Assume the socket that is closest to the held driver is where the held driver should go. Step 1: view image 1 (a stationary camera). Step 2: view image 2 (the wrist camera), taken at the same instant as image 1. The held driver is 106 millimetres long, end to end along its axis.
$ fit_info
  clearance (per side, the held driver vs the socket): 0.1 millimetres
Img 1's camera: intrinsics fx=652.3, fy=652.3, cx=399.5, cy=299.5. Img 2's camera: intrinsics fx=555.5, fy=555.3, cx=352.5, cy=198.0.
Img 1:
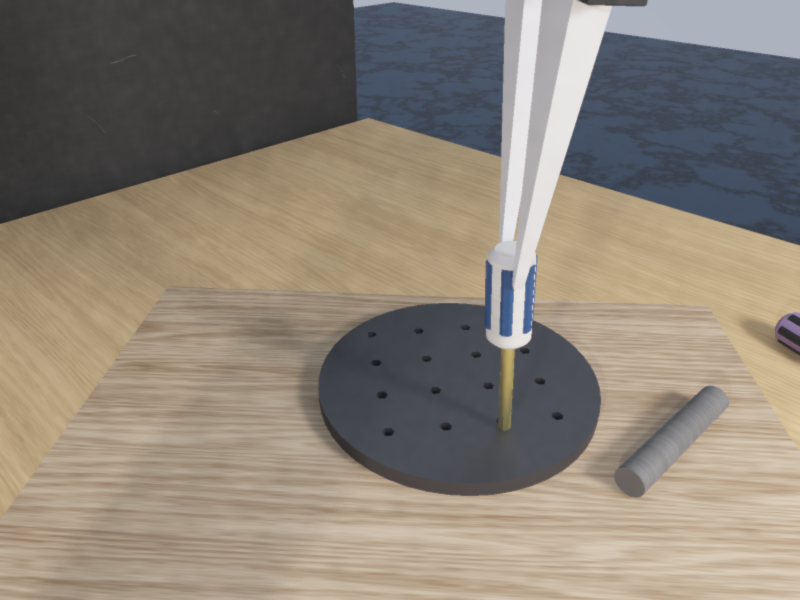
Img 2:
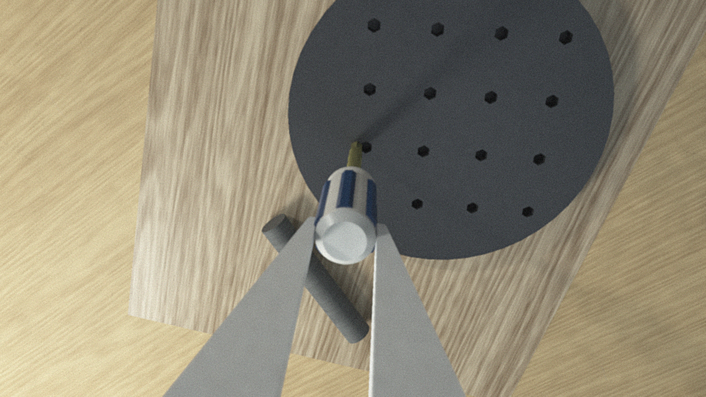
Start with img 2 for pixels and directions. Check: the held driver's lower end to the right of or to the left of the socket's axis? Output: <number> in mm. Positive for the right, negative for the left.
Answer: -5

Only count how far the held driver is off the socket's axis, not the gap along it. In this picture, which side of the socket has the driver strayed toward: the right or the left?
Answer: It has strayed toward the left.

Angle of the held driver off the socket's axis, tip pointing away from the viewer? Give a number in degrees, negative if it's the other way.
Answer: 3

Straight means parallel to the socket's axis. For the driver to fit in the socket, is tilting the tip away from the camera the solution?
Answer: No

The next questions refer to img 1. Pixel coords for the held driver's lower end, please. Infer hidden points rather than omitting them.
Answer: (504, 427)

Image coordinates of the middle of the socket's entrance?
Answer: (502, 421)

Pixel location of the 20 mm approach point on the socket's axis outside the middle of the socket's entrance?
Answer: (505, 392)

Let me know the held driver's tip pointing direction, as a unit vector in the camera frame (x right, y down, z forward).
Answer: [0.05, 0.85, 0.53]

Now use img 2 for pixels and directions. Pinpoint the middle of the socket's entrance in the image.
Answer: (365, 147)

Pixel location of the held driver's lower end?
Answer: (356, 146)

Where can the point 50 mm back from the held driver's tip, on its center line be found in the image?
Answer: (352, 182)

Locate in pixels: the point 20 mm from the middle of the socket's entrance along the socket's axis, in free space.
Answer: (364, 162)

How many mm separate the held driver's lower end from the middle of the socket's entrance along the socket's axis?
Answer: 0 mm

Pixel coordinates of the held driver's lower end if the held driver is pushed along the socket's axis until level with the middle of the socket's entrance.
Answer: (356, 146)

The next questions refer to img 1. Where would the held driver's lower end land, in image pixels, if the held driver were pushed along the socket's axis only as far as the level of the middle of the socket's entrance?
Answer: (504, 427)

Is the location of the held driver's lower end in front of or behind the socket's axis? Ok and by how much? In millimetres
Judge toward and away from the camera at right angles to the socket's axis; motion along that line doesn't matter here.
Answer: in front, 5 mm
